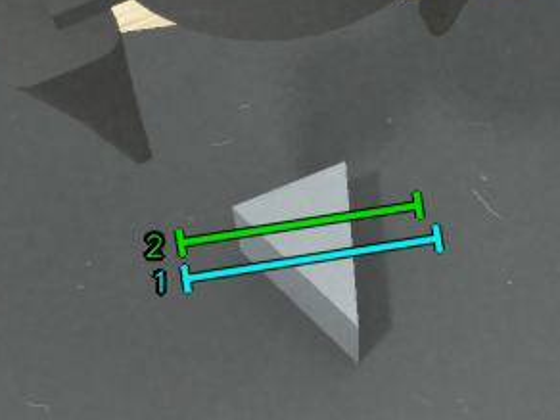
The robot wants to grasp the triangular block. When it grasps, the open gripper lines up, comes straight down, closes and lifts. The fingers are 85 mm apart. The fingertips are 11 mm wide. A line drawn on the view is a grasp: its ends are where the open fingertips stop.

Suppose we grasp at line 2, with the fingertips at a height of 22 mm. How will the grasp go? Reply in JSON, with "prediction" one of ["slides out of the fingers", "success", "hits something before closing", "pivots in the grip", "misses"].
{"prediction": "success"}
